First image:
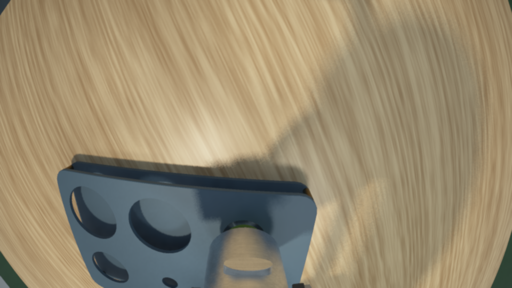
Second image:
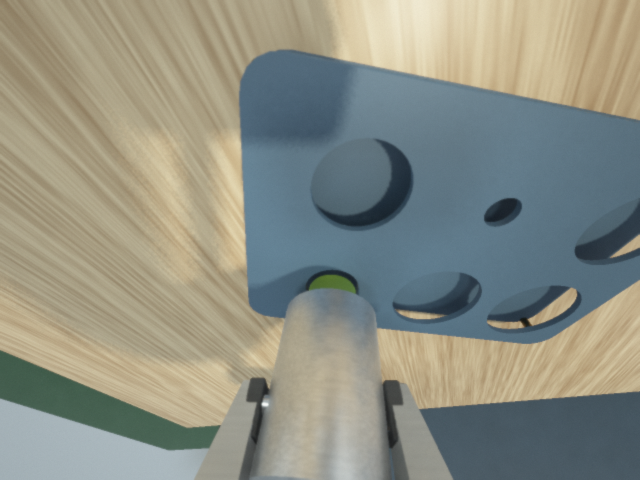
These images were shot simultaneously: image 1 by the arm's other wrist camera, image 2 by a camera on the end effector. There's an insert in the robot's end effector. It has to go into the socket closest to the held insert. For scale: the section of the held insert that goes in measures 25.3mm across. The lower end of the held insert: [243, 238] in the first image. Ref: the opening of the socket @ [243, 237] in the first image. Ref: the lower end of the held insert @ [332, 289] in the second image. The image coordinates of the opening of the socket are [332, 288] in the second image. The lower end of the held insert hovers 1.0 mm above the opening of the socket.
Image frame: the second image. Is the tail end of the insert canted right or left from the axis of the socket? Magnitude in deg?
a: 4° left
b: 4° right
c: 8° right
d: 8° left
a
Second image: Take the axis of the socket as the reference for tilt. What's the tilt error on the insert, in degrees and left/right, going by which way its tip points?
4° right
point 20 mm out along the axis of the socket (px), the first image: [242, 257]
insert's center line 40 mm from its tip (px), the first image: [245, 282]
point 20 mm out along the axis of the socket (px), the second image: [332, 320]
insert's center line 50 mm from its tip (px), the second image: [326, 389]
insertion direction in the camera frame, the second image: [0.02, -0.63, 0.77]
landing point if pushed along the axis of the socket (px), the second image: [332, 288]
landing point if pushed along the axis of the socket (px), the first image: [243, 237]
